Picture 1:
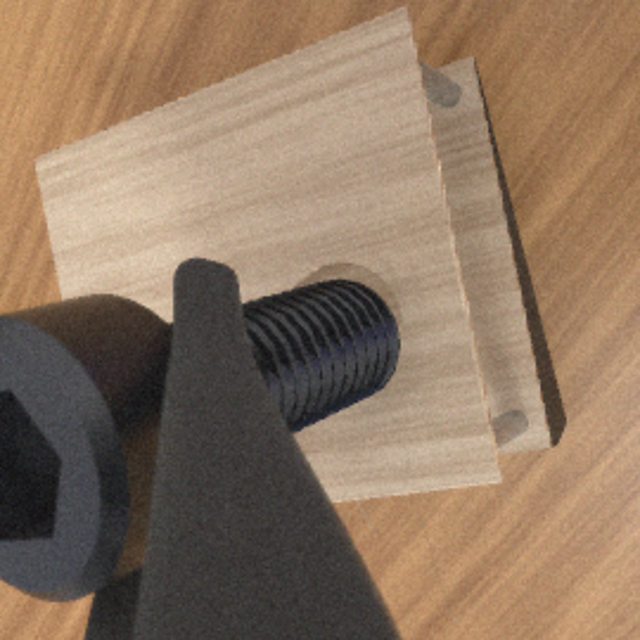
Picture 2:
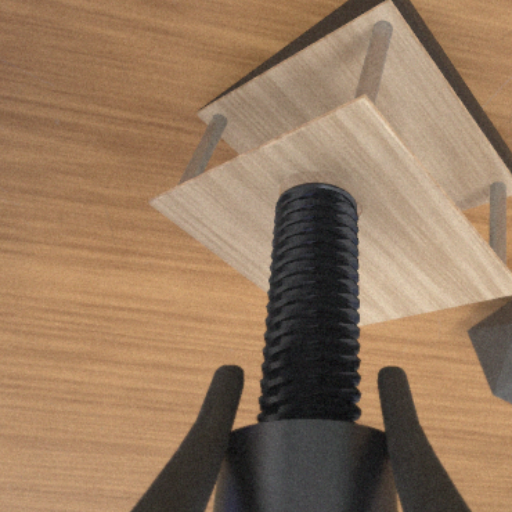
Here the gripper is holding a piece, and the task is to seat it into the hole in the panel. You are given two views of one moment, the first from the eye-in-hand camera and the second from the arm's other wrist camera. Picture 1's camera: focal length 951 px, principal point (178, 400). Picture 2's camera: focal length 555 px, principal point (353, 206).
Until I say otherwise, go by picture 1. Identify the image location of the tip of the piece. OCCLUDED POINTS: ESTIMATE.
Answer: (345, 338)

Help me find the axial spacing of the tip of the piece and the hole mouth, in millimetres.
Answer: 4.5 mm

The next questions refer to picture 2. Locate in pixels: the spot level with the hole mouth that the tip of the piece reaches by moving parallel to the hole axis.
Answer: (321, 192)

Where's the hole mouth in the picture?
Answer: (320, 201)

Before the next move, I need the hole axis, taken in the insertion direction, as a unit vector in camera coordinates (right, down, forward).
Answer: [0.17, -0.75, 0.64]

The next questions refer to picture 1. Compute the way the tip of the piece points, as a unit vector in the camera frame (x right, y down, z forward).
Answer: [0.63, -0.24, 0.74]

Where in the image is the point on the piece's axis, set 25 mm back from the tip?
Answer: (256, 372)

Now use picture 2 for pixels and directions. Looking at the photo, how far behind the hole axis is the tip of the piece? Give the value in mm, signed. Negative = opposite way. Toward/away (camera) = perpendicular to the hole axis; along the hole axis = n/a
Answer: -3.3

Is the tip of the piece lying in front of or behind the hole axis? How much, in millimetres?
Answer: in front, 3.3 mm

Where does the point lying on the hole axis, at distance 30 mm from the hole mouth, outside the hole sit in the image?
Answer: (291, 305)

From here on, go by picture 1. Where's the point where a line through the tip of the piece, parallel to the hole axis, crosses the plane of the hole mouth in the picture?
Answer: (356, 337)

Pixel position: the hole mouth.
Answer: (339, 327)

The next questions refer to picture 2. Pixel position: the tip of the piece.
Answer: (317, 206)

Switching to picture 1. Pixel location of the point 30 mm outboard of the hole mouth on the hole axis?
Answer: (255, 335)

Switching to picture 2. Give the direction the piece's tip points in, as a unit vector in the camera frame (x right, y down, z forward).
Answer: [-0.01, -0.80, 0.60]

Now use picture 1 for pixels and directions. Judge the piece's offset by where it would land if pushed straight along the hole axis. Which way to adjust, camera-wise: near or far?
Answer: Far.

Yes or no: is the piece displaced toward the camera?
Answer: Yes
